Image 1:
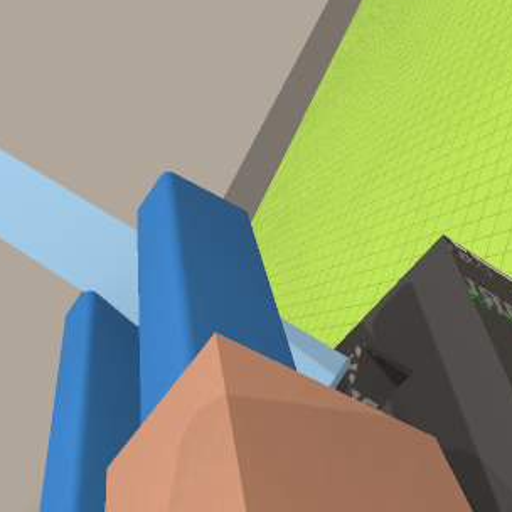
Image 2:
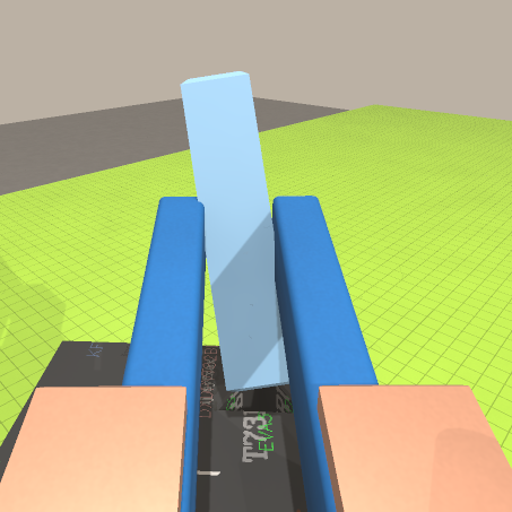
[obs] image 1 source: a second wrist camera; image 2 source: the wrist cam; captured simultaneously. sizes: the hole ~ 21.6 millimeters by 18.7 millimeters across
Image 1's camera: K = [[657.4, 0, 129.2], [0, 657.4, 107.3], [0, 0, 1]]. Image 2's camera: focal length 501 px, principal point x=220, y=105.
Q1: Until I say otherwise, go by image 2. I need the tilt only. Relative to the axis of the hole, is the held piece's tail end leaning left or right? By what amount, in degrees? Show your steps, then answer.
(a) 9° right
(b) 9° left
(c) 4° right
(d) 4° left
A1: Tip at x=261, y=380
50 mm back along its center line: x=231, y=184
If it were straight, that would be at x=262, y=191
The difference has a component of 33.1 px left
At about 4.02 px/mm, that's 33.1 / 4.02 = 8.2 mm
Its tail end leans asin(8.2 / 50) = 9° that way, so its tip points right
=> b
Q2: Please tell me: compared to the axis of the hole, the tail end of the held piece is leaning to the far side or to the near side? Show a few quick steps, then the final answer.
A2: If it were straight, the held piece would be seen about 52° from end-on
It's seen about 64° from end-on
Its tail end leans 64 - 52 = 12° to the far side, so its tip points to the near side
=> Far side
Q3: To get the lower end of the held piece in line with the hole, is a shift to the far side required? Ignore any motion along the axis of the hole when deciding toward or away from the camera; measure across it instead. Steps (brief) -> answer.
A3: Image 2: tip at x=261, y=380, hole at x=259, y=392
Image 1: tip at x=332, y=383, hole at x=366, y=386
Let g be the gap along the axis, d the offset away from image 2's camera, and s the offset to the right in image 2
s ≈ 0.4 mm
In image 2 it looks 2.7 mm out along the axis: 0.78 g + 0.63 d = 2.7
In image 1 it looks 2.8 mm across the axis (down is positive): -0.55 d - 0.84 s = 2.8
Solving: g = 8.1 mm, d = -5.7 mm
=> Yes
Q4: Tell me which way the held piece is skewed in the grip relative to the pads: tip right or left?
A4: Right
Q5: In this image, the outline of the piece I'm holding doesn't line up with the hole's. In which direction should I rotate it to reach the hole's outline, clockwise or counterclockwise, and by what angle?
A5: Clockwise, 3°.
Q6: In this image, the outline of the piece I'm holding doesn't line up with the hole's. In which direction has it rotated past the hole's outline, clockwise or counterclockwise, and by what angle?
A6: Counterclockwise, 3°.
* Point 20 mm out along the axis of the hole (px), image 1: x=277, y=328
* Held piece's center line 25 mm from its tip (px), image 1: x=211, y=309
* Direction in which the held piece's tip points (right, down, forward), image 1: [0.85, 0.46, -0.26]
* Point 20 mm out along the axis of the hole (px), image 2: x=260, y=324
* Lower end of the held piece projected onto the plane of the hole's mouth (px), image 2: x=261, y=408
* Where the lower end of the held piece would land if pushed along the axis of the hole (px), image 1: x=370, y=408
